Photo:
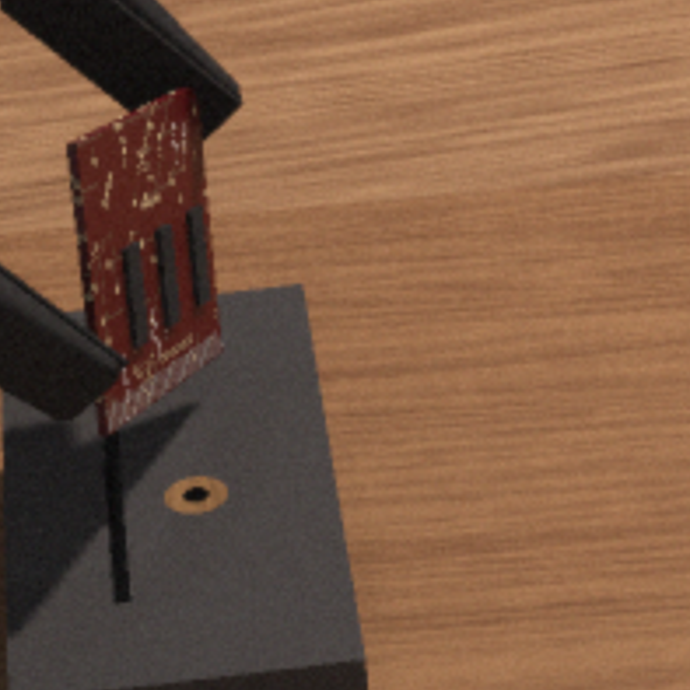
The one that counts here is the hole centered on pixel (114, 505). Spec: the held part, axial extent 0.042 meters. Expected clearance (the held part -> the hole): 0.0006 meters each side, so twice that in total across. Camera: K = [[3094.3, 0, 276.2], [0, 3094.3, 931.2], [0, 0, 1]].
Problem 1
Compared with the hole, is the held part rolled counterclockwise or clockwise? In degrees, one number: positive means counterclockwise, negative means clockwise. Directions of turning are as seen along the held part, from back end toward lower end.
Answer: -21
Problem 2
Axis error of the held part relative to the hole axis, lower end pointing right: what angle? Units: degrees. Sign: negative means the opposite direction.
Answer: -2
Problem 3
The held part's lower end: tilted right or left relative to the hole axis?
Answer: Left
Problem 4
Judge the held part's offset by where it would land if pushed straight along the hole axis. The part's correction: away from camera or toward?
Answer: Toward the camera.
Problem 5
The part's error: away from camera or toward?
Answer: Away from the camera.
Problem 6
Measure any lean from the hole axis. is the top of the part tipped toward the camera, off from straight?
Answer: no
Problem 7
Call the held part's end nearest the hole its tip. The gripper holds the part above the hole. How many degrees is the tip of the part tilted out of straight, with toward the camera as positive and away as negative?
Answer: +19°
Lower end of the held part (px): (163,393)
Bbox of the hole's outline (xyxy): [100, 413, 131, 604]
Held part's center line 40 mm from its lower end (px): (136,129)
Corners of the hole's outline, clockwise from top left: (100,415), (116,413), (131,602), (112,604)
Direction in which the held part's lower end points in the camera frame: [0.09, 0.92, 0.39]
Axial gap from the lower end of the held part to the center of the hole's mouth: 14.1 mm
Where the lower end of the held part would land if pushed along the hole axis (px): (173,469)
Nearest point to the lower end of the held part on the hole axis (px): (103,428)
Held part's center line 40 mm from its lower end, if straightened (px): (132,158)
